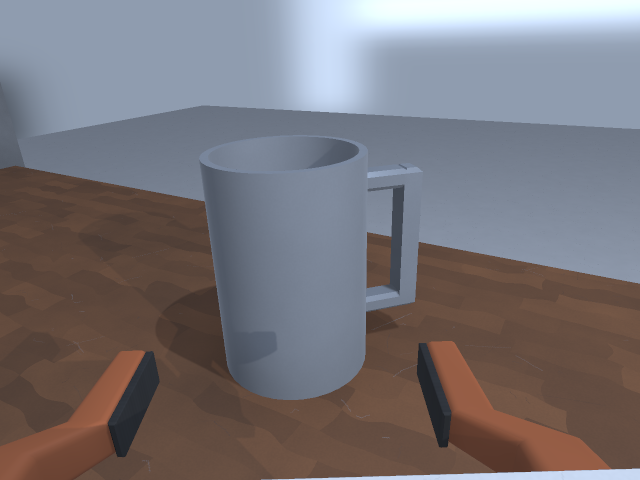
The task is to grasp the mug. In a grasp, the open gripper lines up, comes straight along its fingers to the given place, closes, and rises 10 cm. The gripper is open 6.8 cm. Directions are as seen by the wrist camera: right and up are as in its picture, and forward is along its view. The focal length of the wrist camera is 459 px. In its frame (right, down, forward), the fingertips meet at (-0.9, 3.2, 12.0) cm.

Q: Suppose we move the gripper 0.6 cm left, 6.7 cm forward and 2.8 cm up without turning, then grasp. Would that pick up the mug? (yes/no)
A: no

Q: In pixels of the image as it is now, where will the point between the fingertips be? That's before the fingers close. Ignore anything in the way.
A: (285, 249)
